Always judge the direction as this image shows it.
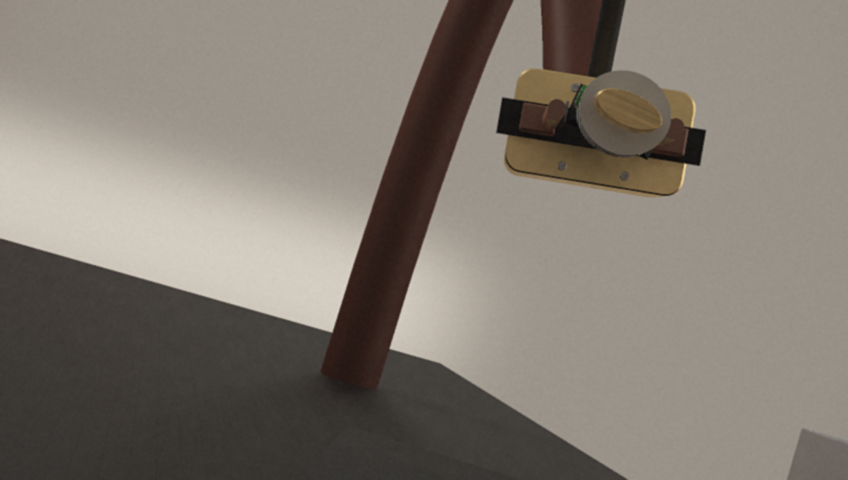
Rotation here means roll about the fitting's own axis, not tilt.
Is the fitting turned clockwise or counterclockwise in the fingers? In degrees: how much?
clockwise, 15.7 degrees

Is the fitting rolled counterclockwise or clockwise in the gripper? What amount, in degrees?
clockwise, 15.7 degrees
